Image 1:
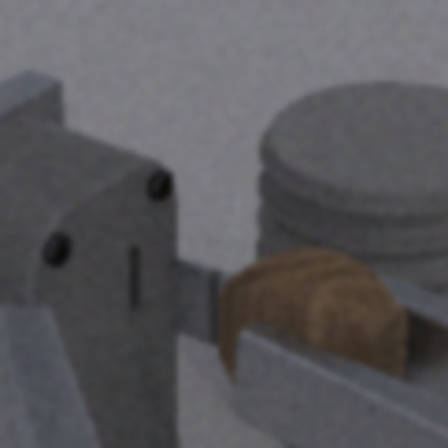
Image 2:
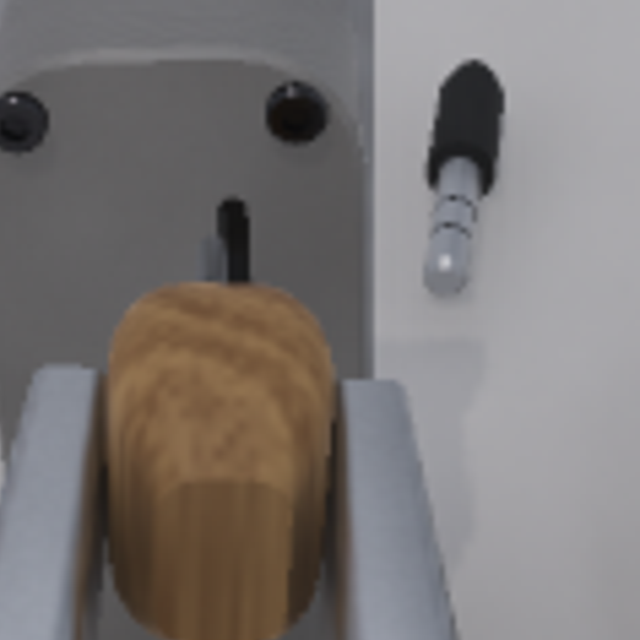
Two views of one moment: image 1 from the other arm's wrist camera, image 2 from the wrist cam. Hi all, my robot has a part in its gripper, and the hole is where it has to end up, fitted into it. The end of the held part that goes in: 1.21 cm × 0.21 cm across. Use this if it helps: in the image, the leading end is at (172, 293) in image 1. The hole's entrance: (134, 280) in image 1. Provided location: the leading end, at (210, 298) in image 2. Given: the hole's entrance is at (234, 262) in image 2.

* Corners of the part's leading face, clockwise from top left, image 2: (199, 236), (225, 236), (220, 358), (195, 358)
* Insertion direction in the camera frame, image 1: [-0.66, -0.35, 0.66]

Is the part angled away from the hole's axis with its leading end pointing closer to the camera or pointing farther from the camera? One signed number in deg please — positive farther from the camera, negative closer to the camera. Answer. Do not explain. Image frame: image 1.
0
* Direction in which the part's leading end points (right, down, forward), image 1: [-0.69, -0.28, 0.67]

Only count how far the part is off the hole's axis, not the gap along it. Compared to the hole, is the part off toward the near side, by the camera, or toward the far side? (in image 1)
Toward the near side, 2.6 mm.

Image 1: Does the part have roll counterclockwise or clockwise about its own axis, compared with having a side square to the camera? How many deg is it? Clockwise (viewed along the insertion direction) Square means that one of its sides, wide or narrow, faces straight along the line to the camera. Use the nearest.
34° counterclockwise

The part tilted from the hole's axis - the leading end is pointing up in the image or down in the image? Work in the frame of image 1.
Down

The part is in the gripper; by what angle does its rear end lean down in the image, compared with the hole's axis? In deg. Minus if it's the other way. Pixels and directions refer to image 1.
-4
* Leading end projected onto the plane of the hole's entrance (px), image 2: (213, 242)
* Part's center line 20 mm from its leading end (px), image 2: (216, 441)

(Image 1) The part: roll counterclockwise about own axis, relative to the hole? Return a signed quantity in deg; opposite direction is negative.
-5

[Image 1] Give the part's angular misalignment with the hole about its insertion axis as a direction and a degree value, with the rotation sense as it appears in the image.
clockwise 5 deg
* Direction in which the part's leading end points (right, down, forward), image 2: [-0.10, -0.54, 0.83]
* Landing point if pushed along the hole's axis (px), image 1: (127, 274)
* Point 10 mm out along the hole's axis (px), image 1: (188, 303)
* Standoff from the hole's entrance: 8.5 mm
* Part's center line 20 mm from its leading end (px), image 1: (293, 333)
